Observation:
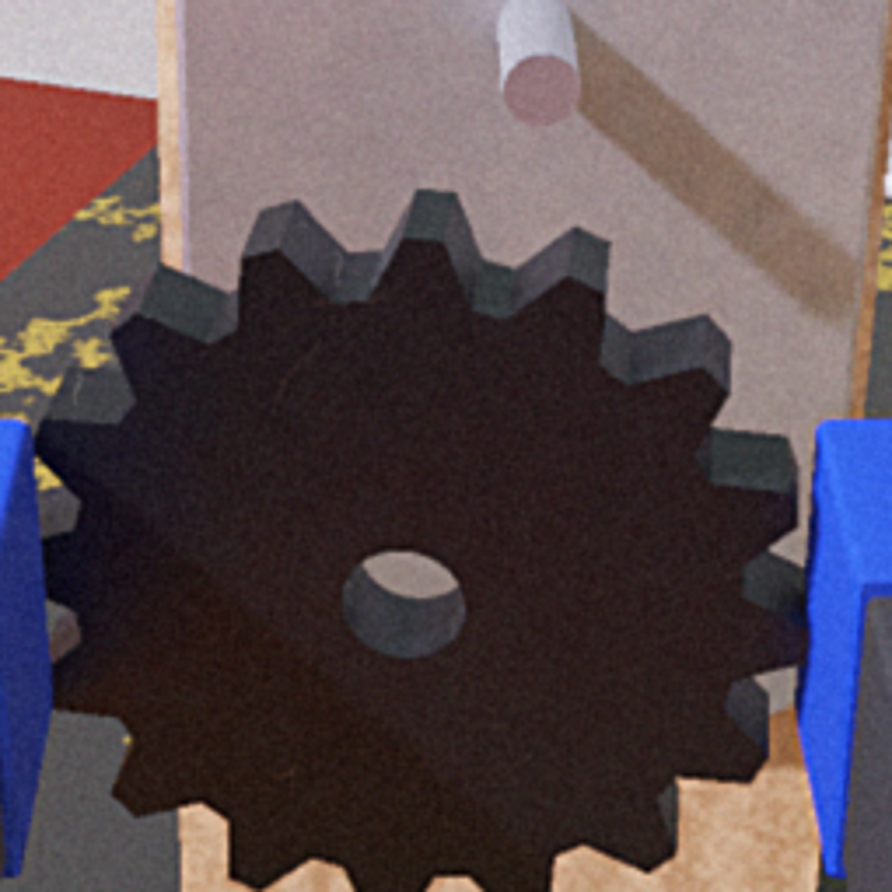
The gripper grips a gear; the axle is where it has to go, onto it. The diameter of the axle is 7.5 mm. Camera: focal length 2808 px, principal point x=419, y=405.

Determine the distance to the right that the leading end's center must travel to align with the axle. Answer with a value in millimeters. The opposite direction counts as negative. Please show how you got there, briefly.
Leading end at x=416, y=546, axle at x=541, y=90
Gap along the axis ≈ 84.4 mm
Pushed straight on, it lands at x=417, y=98
Its miss has a component of 125.0 px to the left
Scale that way ≈ 10.36 px/mm
Offset = 125.0 / 10.36 = 12.1 mm
=> 12.1
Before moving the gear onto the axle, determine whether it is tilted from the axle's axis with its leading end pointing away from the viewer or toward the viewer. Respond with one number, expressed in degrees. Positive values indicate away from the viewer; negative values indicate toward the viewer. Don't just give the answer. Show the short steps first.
If it were straight, the gear would be seen about 31° from end-on
It's seen about 31° from end-on
Its back end leans 31 - 31 = 0°
=> 0
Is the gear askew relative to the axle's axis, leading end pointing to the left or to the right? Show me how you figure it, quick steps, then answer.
Leading end at x=416, y=546
10 mm back along its center line: x=399, y=622
If it were straight, that would be at x=416, y=623
The difference has a component of 17.3 px to the left
At about 14.94 px/mm, that's 17.3 / 14.94 = 1.2 mm
Its back end leans asin(1.2 / 10) = 7° that way, so its leading end points to the right
=> Right
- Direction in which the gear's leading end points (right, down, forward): [0.12, -0.46, 0.88]
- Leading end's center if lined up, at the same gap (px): x=588, y=535
